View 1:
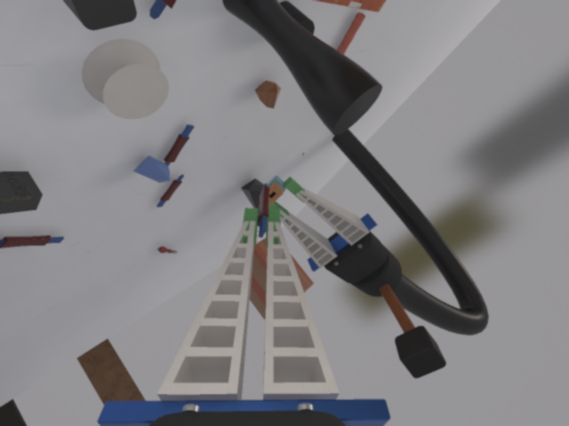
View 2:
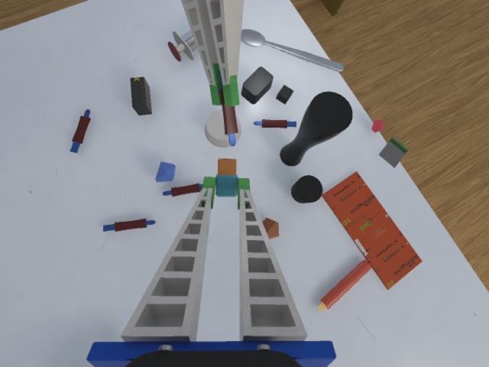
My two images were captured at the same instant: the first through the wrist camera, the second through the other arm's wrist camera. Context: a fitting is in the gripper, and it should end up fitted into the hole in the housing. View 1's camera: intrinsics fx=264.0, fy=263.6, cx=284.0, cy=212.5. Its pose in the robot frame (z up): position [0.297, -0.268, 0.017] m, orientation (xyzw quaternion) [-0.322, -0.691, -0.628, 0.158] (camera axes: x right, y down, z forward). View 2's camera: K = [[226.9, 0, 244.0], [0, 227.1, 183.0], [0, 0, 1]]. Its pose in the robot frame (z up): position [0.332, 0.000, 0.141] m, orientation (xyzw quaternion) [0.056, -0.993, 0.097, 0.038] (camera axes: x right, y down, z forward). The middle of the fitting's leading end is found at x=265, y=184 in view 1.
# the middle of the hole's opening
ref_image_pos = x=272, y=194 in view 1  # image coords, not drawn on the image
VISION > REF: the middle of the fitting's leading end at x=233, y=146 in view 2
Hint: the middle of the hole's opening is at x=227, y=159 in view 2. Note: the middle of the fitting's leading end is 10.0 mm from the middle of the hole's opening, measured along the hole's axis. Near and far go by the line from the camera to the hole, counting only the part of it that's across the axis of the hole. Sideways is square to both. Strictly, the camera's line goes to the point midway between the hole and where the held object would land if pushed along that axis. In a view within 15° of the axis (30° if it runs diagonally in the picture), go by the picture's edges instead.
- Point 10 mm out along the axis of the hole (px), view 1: x=271, y=198
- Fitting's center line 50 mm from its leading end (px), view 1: x=262, y=225
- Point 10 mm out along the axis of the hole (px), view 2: x=227, y=146
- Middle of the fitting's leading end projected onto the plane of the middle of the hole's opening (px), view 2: x=232, y=157
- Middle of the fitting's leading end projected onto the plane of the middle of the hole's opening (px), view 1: x=266, y=181

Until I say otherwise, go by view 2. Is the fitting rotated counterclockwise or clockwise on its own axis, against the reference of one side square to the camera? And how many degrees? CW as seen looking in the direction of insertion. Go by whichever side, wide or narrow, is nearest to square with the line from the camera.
Unclear from this view: somewhere between 1° counterclockwise and 77° counterclockwise. I'd look again from closer, or from another side.

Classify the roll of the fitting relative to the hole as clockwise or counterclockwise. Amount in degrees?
Can't tell exactly from this view: somewhere between 14° counterclockwise and 53° counterclockwise. I'd look again from closer, or from another side.

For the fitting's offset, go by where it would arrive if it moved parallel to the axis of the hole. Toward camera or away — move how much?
11.9 mm toward the camera.

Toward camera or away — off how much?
11.9 mm away from the camera.

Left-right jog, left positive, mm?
4.6 mm

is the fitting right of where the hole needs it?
yes

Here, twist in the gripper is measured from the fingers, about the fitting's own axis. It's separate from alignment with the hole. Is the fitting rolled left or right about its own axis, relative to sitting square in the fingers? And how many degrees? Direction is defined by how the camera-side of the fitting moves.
Hard to tell from this view: somewhere between 51° left and 12° left. A closer look or another angle would help.

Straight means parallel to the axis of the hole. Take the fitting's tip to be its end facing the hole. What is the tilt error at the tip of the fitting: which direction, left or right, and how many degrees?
Right, 8°

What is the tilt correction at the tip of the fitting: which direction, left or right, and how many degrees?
Left, 8°

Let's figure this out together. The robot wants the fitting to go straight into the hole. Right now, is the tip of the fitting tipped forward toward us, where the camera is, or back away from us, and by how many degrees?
Back away from us, 15 degrees.

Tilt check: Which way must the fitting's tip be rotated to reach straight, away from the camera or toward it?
The tip must be rotated 15° toward the camera.
